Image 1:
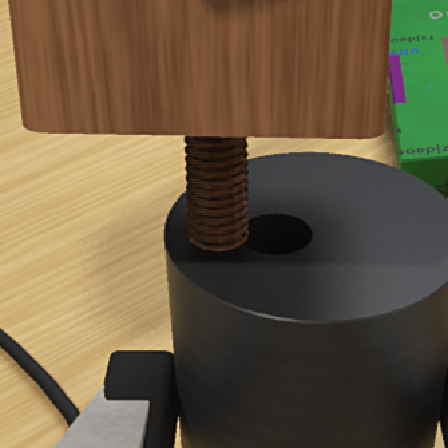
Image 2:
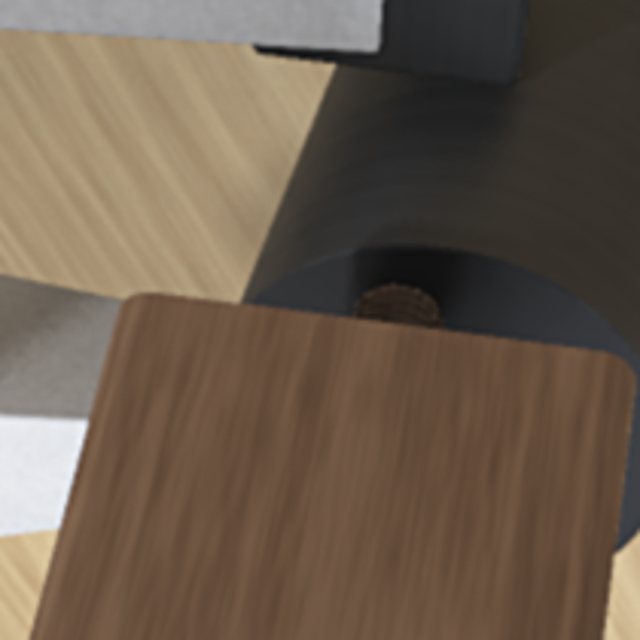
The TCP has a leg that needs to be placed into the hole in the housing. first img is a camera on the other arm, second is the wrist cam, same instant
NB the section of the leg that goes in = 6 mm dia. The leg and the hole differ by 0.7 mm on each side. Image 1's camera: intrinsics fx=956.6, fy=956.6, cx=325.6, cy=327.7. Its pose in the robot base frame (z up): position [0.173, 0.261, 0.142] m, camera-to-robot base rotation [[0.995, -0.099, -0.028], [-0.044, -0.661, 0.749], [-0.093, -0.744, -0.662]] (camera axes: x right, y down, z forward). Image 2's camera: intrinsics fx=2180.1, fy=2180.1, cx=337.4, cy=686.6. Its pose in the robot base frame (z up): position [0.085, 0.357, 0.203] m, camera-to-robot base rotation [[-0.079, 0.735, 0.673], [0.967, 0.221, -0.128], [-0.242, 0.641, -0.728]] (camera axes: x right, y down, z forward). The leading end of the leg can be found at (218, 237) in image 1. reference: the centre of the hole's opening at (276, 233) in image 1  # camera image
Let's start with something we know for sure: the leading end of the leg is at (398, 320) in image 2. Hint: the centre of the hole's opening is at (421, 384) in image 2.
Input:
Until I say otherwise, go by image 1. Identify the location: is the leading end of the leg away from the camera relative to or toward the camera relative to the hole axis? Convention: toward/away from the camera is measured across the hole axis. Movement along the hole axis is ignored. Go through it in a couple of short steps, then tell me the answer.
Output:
Image 1: tip at (218, 237), hole at (276, 233)
Image 2: tip at (398, 320), hole at (421, 384)
Let g be the gap along the axis, d the offset away from image 1's camera, and s the offset to the right in image 1
s ≈ -5.7 mm
In image 1 it looks -0.4 mm out along the axis: 0.83 g + 0.56 d + 0.02 s = -0.4
In image 2 it looks -2.6 mm across the axis (right is positive): 0.98 d + 0.17 s = -2.6
Solving: g = 0.8 mm, d = -1.7 mm
Answer: Toward
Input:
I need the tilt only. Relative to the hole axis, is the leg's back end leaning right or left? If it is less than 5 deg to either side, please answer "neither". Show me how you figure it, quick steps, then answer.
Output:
Tip at (218, 237)
20 mm back along its center line: (213, 35)
If it were straight, that would be at (211, 42)
The difference has a component of 1.4 px right
At about 11.74 px/mm, that's 1.4 / 11.74 = 0.1 mm
Its back end leans asin(0.1 / 20) = 0° that way
Answer: neither
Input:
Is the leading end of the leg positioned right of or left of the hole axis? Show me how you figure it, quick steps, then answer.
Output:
Tip at (218, 237), hole at (276, 233)
Gap along the axis ≈ 0.8 mm
Pushed straight in, it lands at (218, 243)
Its miss has a component of 57.3 px left
Scale that way ≈ 10.05 px/mm
Offset = 57.3 / 10.05 = 5.7 mm
Answer: Left
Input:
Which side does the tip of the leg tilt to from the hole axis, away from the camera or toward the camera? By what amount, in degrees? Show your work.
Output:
If it were straight, the leg would be seen about 56° from end-on
It's seen about 60° from end-on
Its back end leans 60 - 56 = 4° away from the camera, so its tip points toward the camera
Answer: Toward, 4 deg
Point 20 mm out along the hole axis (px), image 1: (277, 43)
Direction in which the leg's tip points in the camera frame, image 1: [-0.04, 0.82, 0.57]
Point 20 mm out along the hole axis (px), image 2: (354, 605)
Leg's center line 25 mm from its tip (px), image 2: (341, 612)
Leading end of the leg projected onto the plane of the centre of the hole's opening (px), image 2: (400, 312)
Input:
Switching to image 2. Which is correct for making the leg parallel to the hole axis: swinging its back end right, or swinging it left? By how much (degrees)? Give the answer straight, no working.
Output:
Left, 5 deg
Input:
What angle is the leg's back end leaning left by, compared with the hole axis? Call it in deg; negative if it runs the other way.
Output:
-5
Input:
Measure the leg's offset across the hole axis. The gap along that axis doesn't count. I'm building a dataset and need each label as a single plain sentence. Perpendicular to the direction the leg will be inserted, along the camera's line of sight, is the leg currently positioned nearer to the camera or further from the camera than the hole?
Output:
It is positioned nearer to the camera.
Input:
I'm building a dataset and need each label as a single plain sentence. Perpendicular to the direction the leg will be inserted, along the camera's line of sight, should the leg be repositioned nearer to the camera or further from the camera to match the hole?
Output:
It should be repositioned further from the camera.
